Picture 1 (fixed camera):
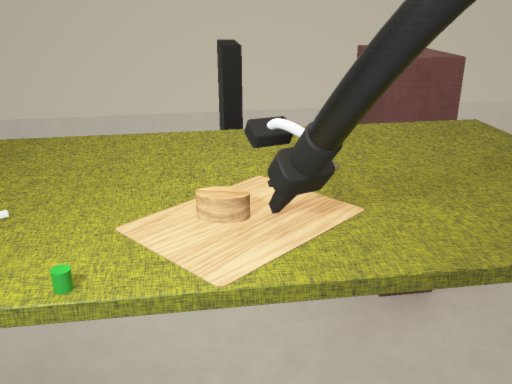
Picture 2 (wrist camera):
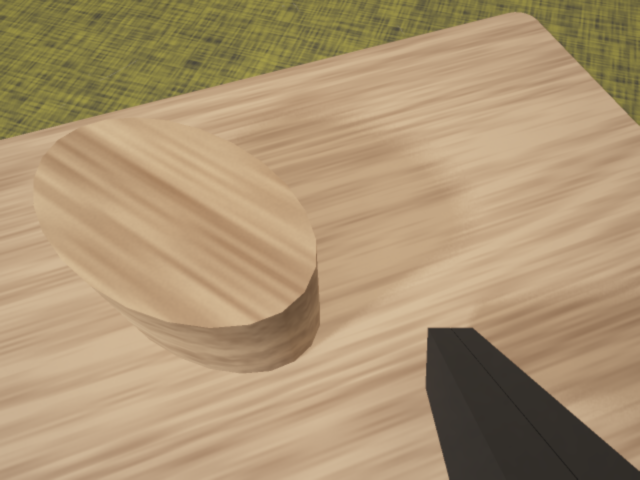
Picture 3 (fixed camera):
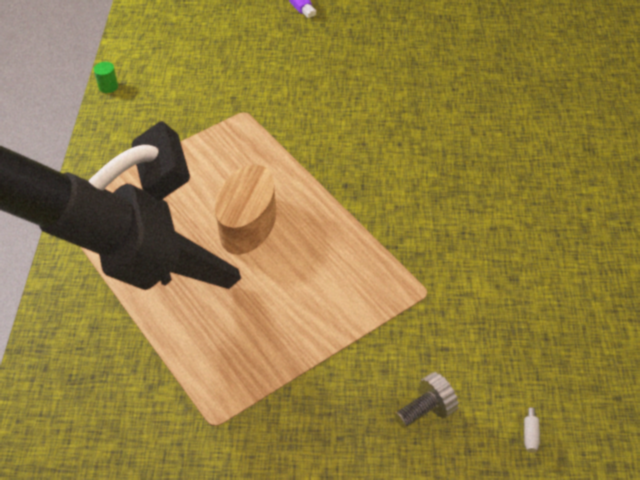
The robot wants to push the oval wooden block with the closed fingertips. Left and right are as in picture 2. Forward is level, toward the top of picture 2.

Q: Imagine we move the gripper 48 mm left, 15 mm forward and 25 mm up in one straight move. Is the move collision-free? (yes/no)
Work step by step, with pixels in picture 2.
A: Path of the gripper's tip: (447, 355) to (273, 271)
Height above the table: 10 mm to 34 mm
After 37 mm, a finger hits the oval wooden block at (314, 274).
Answer: no

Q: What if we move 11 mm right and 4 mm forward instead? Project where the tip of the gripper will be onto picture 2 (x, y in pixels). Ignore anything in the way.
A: (484, 342)

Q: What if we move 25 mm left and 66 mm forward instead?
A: (350, 175)
